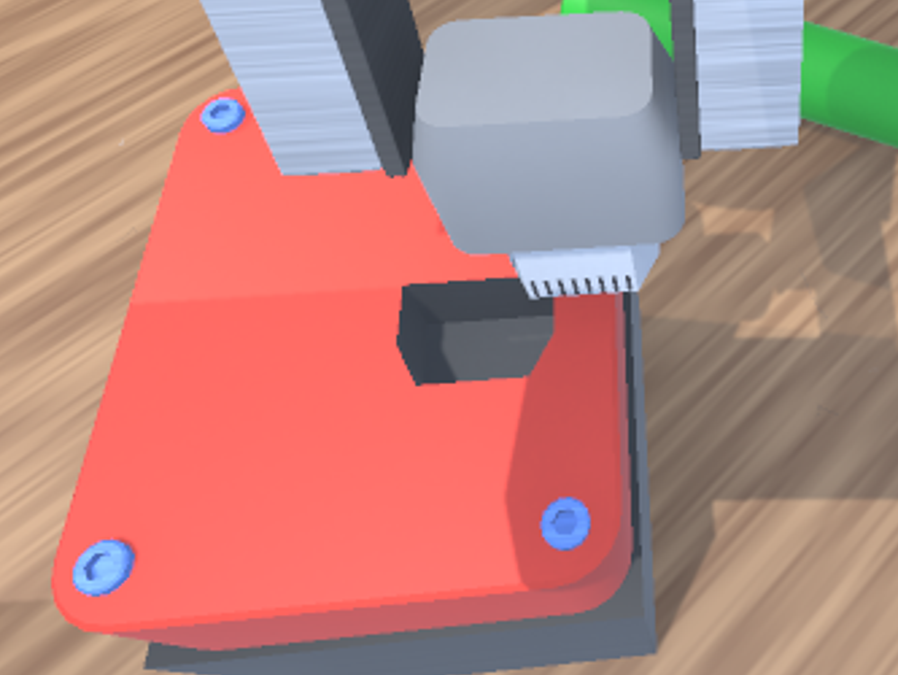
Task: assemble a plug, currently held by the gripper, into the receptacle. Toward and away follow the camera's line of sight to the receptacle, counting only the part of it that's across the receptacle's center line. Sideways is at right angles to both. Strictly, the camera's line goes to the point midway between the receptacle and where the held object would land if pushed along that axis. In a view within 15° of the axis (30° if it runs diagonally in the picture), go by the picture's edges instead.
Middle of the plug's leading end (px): (586, 249)
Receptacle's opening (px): (476, 328)

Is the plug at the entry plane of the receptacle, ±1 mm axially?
No
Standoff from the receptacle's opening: 4.0 mm
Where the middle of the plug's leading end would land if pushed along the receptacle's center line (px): (589, 264)
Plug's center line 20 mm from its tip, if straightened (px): (566, 152)

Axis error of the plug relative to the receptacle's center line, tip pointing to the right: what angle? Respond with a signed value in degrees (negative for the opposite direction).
1

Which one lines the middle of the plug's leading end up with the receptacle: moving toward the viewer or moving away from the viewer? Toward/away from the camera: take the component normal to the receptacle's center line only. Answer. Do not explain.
Toward

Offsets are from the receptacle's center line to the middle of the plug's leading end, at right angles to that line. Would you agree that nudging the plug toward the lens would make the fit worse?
No

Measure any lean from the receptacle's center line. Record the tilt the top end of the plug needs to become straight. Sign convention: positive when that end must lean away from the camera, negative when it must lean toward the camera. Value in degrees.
-4°

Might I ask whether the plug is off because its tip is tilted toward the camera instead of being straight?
Yes
